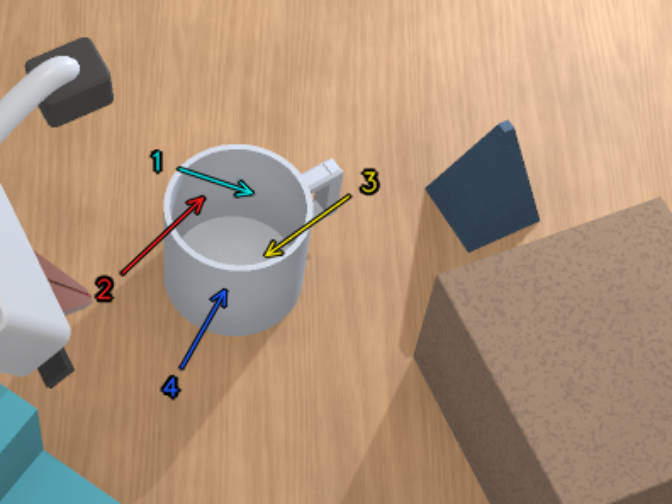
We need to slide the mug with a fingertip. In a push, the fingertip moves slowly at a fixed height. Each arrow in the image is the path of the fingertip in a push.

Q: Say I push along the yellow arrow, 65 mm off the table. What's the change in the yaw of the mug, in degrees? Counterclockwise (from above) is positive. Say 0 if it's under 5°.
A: -39
